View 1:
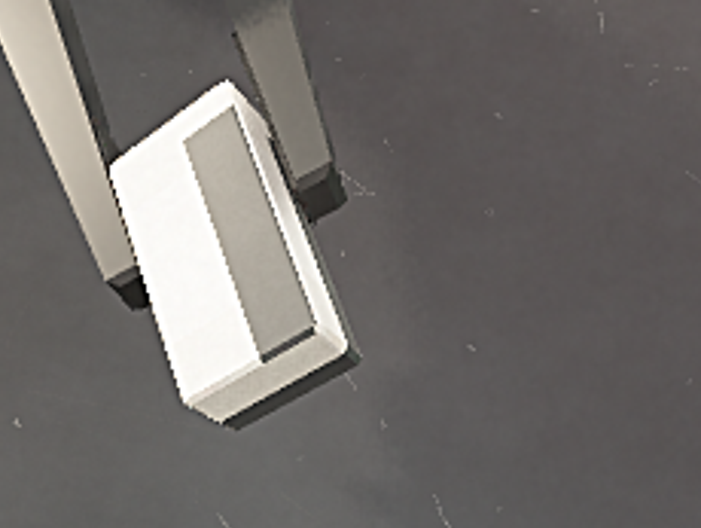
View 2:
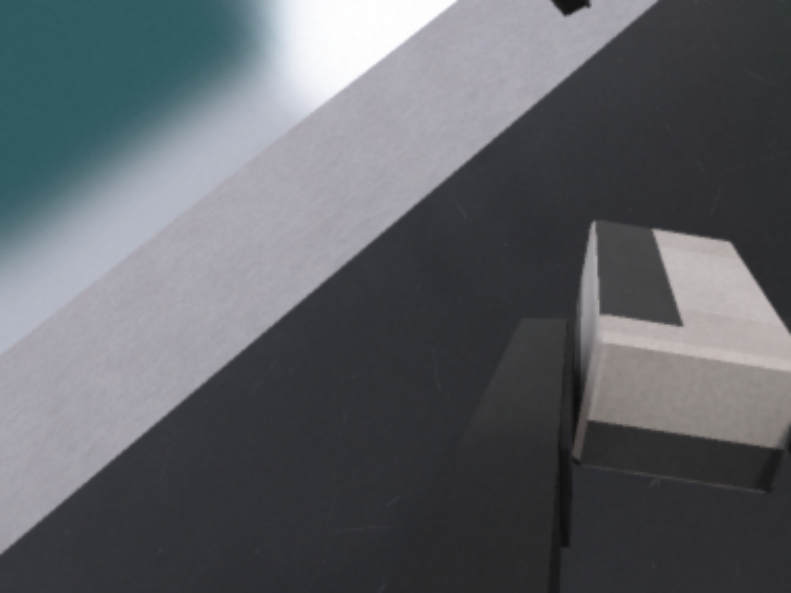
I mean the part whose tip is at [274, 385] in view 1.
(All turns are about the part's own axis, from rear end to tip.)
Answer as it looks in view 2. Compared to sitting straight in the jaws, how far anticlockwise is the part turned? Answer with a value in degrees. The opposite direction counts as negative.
-10

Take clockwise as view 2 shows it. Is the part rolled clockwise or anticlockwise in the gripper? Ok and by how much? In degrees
clockwise, 10 degrees

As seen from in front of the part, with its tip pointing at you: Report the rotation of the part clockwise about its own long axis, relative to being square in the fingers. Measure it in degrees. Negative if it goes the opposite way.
-10

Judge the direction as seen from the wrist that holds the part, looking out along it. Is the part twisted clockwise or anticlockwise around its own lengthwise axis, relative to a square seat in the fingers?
clockwise

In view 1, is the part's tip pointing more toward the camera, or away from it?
toward
